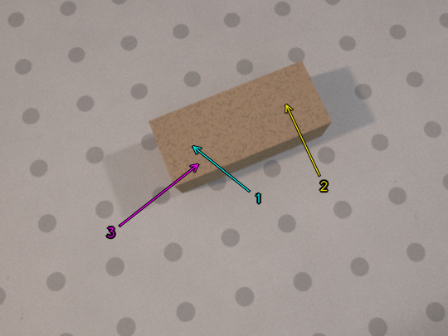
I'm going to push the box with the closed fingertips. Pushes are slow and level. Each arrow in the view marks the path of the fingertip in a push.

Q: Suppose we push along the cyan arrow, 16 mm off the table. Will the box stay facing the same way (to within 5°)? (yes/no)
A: no
